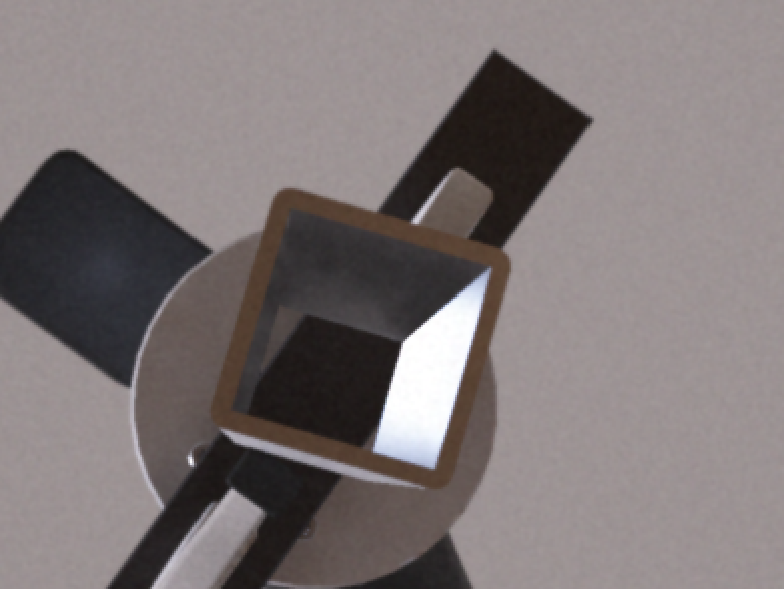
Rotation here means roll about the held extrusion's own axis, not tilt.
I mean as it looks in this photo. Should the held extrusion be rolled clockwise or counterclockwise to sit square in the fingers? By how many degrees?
19° clockwise

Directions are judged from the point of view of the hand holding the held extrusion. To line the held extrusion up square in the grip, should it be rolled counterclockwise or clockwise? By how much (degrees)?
19° counterclockwise

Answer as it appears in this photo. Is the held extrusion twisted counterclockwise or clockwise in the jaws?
Counterclockwise

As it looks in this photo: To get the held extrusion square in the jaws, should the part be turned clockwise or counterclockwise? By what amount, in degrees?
19° clockwise
